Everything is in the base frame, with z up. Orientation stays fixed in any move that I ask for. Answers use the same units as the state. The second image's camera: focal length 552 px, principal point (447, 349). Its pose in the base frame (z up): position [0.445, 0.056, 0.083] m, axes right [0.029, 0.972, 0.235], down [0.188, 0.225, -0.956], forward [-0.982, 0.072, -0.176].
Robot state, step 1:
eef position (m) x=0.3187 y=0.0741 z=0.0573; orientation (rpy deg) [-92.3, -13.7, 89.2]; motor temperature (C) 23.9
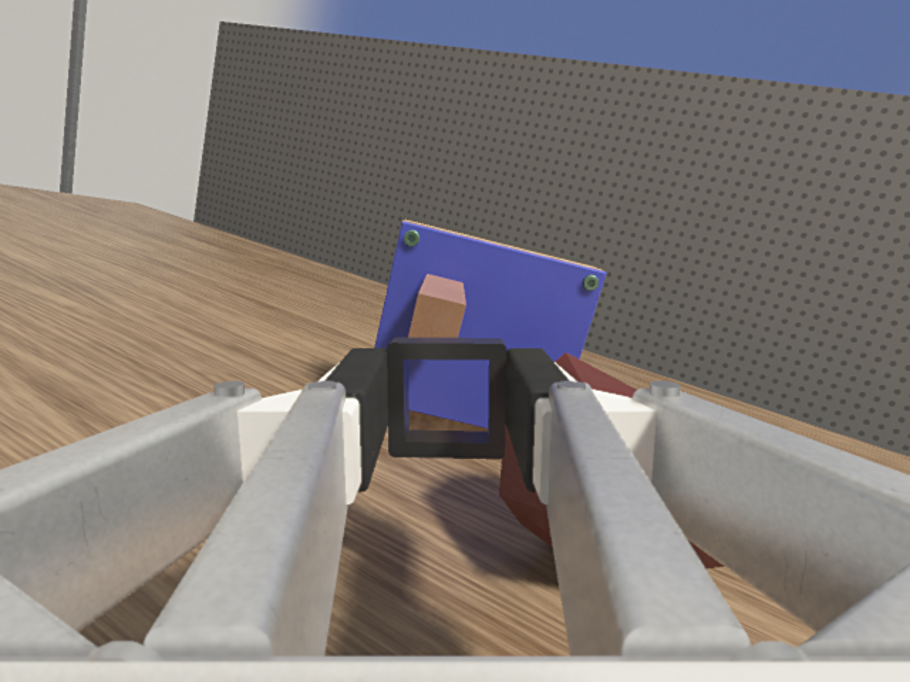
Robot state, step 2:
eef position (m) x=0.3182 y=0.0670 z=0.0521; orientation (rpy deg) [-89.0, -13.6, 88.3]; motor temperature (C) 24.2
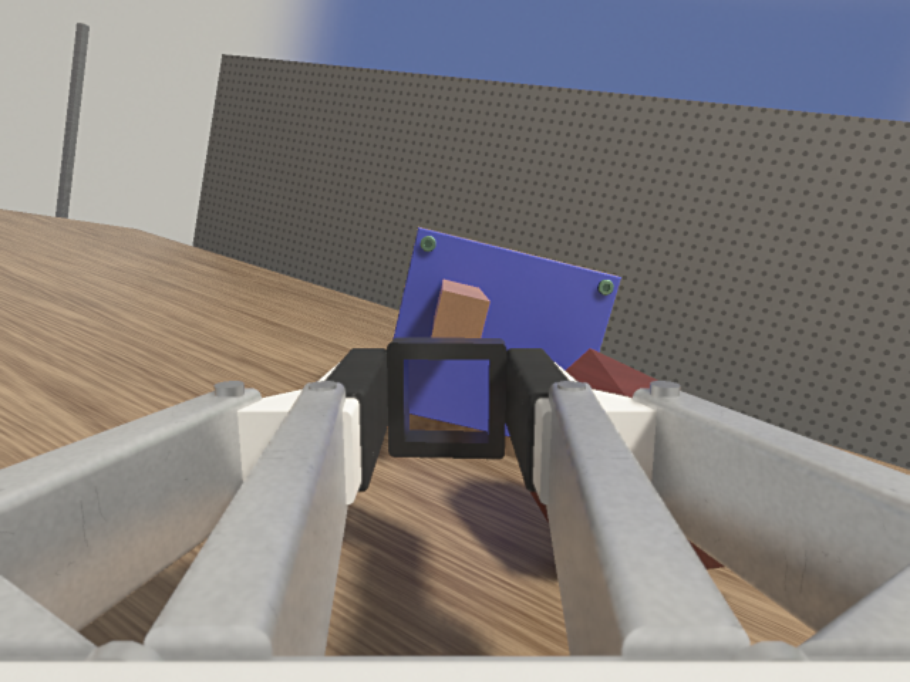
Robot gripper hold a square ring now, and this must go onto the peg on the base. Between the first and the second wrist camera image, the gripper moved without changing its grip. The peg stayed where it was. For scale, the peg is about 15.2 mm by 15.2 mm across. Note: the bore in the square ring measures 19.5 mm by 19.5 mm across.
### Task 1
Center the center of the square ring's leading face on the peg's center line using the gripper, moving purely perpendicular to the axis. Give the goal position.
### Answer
x=0.3182 y=0.0679 z=0.0655
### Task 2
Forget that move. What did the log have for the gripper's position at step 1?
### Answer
x=0.3187 y=0.0741 z=0.0573
